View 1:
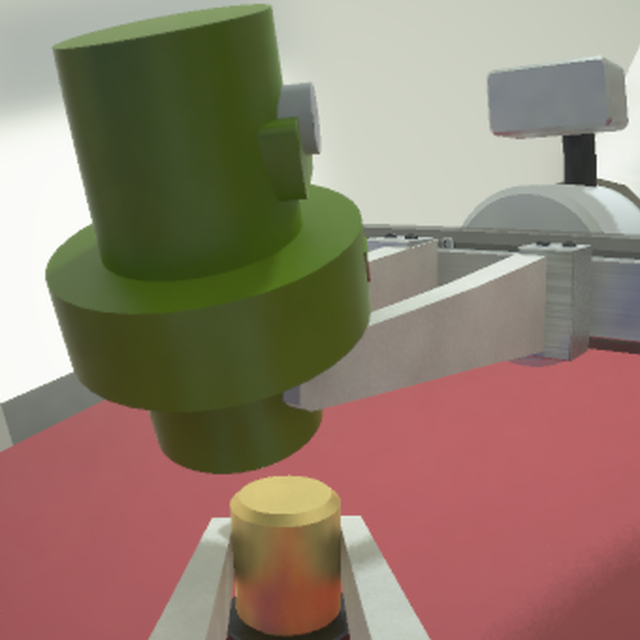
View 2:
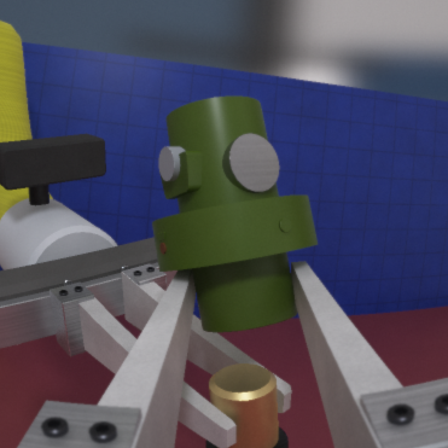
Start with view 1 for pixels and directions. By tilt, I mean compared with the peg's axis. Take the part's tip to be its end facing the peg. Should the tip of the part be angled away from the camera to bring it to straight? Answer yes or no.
no

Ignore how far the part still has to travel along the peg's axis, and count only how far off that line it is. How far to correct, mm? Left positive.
-9.1 mm

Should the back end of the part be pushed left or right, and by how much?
Right, 7°

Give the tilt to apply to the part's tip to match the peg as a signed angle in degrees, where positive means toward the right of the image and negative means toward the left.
-7°

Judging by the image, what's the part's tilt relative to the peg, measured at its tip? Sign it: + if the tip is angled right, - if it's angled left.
7°

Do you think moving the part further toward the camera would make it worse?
Yes
